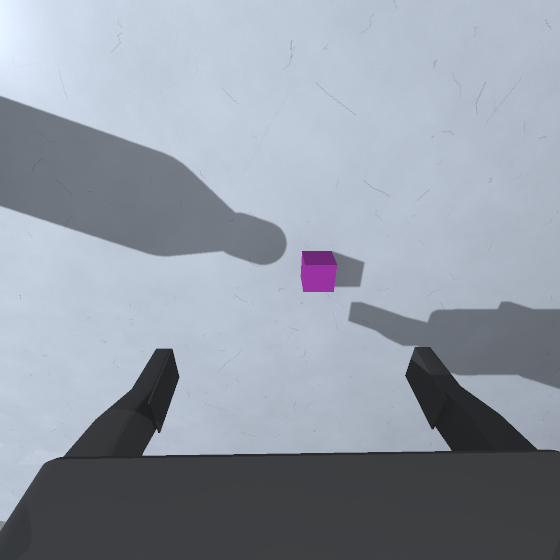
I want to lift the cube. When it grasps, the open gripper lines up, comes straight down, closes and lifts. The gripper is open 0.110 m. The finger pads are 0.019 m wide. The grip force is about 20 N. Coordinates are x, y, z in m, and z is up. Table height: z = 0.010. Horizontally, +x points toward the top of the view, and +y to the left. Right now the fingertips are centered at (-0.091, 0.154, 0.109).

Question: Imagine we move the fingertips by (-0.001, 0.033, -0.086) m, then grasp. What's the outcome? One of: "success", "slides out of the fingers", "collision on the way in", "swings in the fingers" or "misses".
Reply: collision on the way in
